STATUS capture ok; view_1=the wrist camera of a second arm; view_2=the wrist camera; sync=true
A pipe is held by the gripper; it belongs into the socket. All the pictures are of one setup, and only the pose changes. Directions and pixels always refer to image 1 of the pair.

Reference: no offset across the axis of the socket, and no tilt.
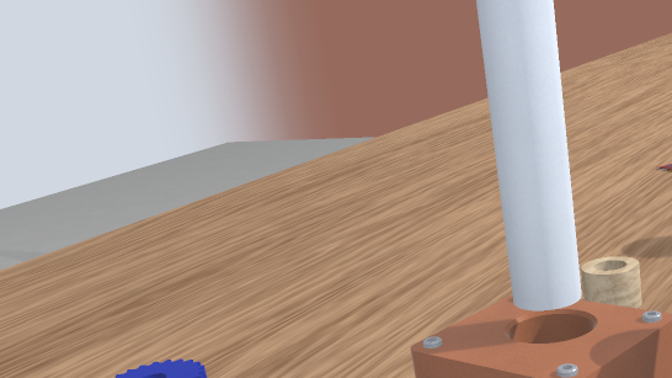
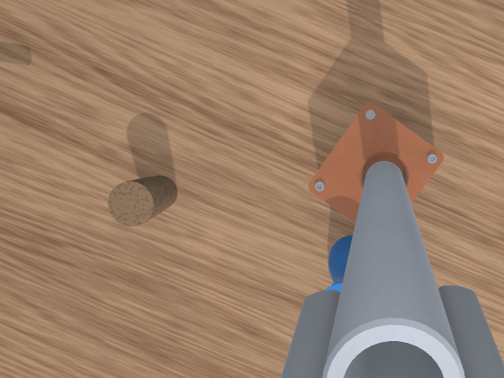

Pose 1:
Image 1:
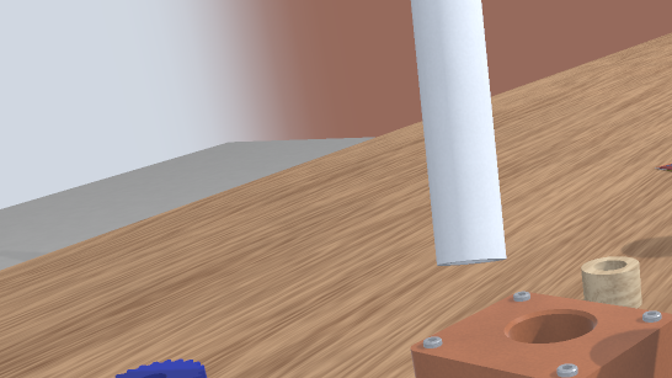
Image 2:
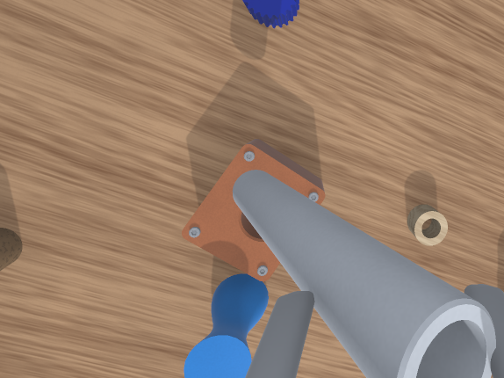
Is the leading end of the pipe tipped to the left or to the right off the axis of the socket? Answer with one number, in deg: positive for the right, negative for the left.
-2

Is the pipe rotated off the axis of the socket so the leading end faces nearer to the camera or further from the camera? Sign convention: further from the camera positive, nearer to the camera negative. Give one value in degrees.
-20

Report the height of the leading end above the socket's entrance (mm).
20.8

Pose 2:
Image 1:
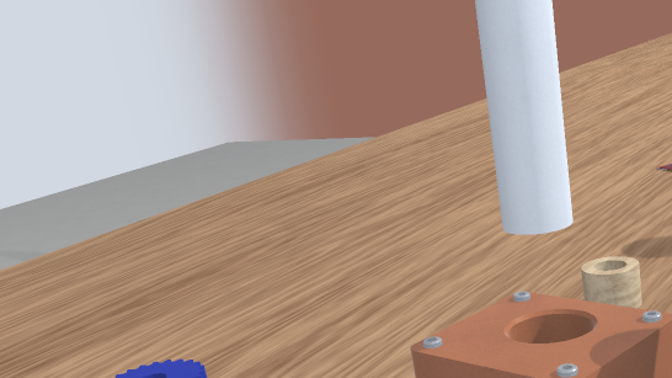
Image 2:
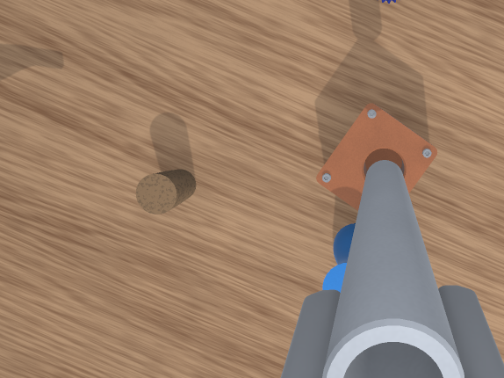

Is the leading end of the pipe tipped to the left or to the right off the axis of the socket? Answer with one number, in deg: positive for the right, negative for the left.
0

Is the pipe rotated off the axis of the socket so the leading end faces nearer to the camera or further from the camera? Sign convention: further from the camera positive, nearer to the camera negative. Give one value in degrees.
0

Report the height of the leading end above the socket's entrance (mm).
28.8

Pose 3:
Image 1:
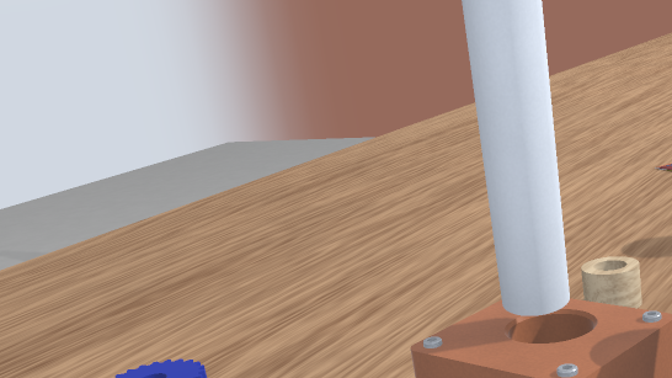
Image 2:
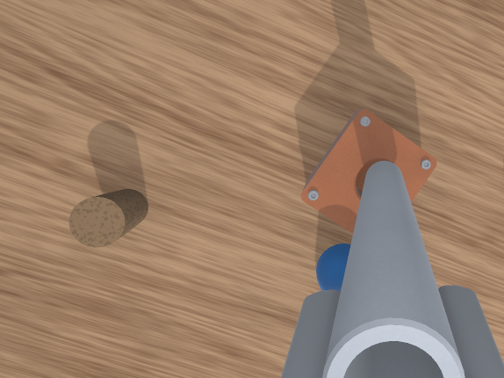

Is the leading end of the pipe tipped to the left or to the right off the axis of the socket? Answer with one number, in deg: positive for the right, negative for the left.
0

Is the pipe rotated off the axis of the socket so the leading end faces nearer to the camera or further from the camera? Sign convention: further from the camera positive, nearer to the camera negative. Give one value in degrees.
8

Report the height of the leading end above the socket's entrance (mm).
7.2

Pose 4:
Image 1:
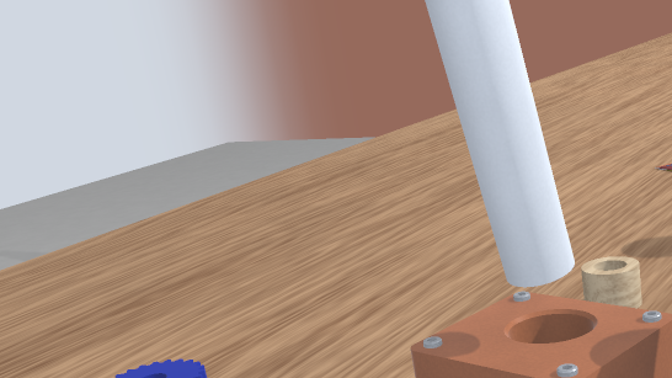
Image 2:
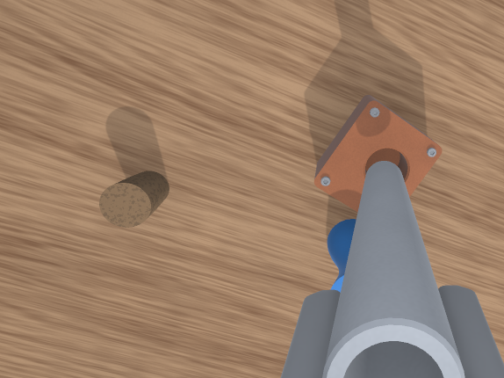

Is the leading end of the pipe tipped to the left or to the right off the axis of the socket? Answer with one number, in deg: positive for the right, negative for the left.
8

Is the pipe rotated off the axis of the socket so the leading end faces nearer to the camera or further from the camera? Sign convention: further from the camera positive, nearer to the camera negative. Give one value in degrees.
7

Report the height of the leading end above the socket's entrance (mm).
17.5

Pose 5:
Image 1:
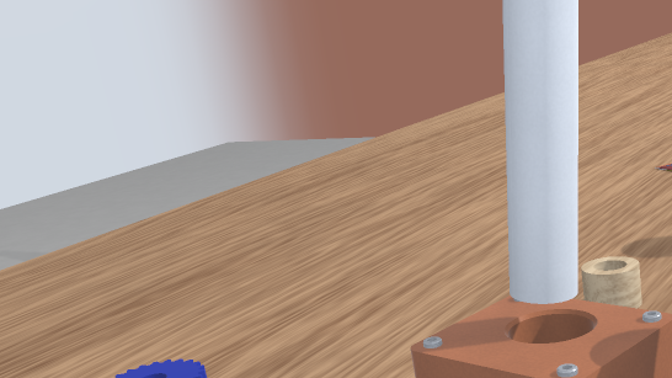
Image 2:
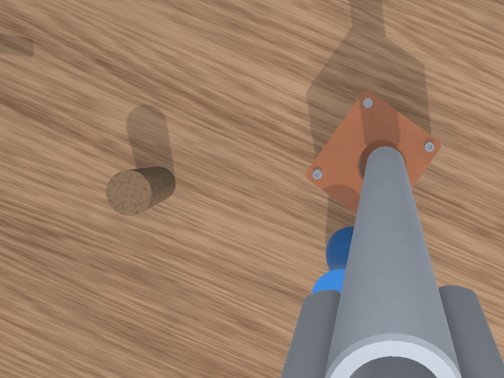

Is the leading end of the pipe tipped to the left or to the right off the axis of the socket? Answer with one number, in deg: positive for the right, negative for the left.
-5

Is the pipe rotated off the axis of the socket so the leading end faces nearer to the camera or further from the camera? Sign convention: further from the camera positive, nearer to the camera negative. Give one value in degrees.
1

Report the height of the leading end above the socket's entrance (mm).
9.1
